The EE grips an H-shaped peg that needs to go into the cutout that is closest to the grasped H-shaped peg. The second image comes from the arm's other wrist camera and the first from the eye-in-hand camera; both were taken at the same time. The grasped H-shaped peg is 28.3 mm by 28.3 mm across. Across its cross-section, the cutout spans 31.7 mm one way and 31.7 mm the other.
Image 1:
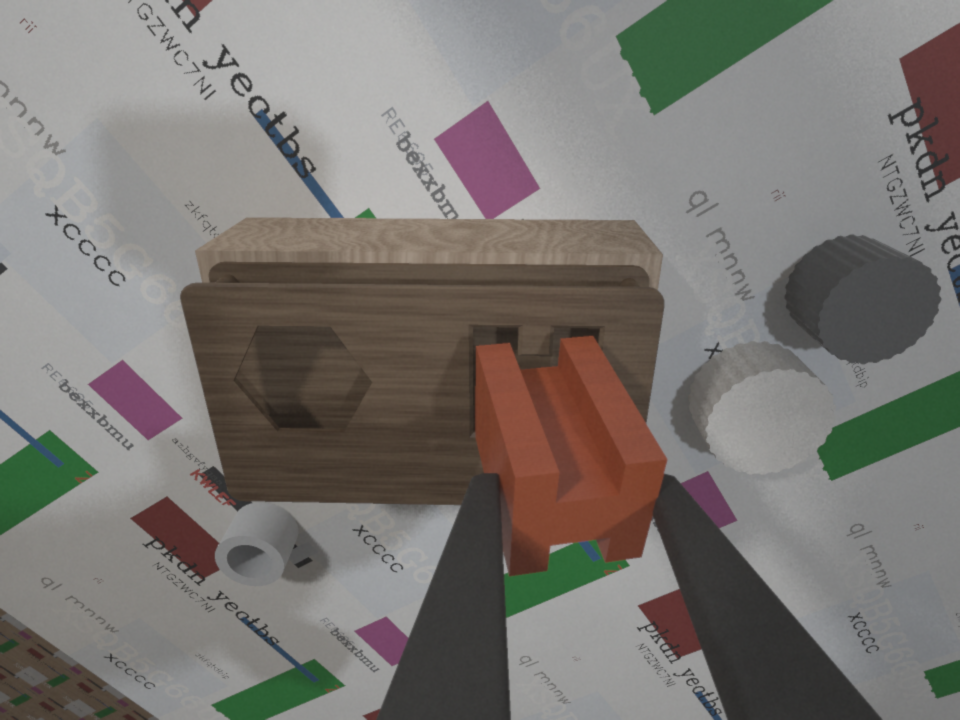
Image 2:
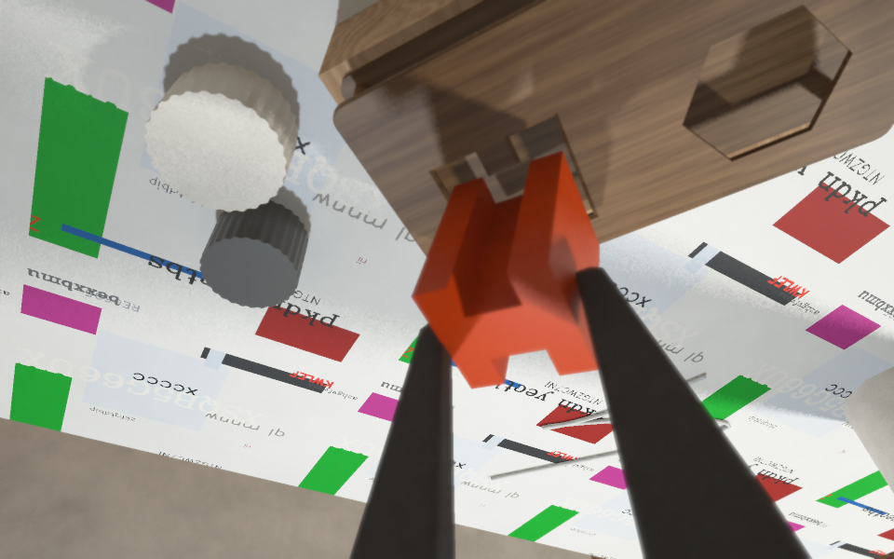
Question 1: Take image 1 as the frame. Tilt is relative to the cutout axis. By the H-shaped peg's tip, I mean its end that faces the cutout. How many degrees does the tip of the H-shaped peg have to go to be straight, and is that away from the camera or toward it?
9°, away from the camera
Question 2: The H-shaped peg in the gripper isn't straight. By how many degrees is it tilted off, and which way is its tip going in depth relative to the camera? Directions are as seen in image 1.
9°, tip toward the camera
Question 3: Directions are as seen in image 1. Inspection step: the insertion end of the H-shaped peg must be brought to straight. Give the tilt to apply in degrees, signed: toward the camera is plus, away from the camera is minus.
-9°
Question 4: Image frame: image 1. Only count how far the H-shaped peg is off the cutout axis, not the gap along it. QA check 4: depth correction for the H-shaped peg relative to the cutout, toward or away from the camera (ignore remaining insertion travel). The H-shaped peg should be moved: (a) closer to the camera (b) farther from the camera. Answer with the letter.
b
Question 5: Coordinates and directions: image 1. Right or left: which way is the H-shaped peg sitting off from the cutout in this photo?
left
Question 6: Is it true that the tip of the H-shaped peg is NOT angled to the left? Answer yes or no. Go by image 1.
no
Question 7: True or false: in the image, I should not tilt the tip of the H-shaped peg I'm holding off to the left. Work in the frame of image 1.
True
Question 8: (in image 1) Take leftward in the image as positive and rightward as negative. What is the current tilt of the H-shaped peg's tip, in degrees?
10°
